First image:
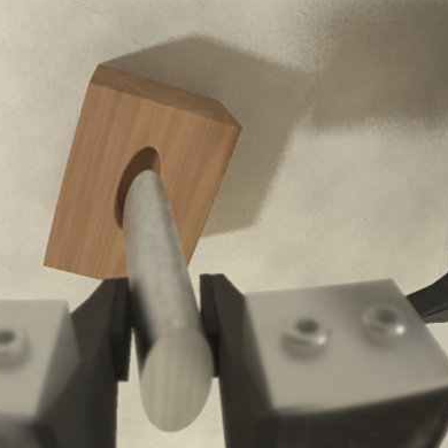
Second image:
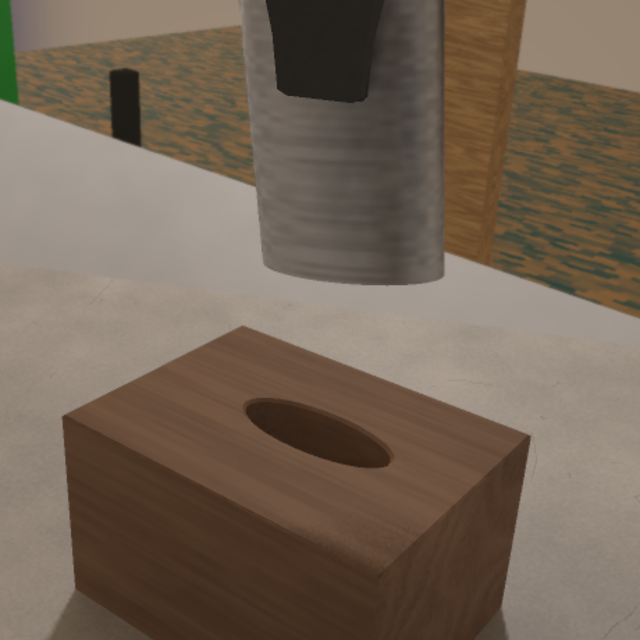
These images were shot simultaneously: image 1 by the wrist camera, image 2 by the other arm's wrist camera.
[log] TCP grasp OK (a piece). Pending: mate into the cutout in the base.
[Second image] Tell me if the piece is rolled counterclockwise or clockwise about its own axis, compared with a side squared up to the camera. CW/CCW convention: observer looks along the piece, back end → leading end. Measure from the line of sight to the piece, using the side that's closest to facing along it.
Clockwise
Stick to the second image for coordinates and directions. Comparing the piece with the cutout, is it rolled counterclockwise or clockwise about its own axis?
Counterclockwise
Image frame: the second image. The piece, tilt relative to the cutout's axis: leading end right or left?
Right
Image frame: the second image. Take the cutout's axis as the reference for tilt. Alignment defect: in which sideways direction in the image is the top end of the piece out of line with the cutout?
Left
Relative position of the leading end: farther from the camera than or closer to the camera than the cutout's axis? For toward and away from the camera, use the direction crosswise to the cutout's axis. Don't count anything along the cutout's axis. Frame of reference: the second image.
Closer
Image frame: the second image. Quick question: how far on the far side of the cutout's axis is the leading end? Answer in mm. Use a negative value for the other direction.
-2.6
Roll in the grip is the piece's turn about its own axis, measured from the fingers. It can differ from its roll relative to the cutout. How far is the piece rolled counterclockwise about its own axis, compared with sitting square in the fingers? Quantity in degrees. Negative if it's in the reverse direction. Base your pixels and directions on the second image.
-6
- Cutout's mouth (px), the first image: (137, 190)
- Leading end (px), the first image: (146, 222)
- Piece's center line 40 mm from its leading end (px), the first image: (172, 363)
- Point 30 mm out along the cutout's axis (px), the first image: (140, 243)
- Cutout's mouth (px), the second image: (315, 430)
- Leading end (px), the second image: (351, 267)
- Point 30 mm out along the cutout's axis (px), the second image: (326, 245)
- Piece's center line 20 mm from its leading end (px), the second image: (344, 123)
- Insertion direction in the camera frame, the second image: [-0.04, 0.90, 0.44]
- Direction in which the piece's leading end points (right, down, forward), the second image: [0.08, 0.89, 0.46]
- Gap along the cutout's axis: 28.1 mm
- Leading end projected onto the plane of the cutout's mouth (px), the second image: (338, 441)
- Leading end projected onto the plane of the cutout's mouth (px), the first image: (143, 176)
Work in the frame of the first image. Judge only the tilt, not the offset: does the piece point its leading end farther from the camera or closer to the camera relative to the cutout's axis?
Closer
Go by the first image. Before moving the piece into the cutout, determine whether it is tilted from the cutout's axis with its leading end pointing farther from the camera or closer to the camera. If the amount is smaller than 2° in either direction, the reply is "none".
Closer
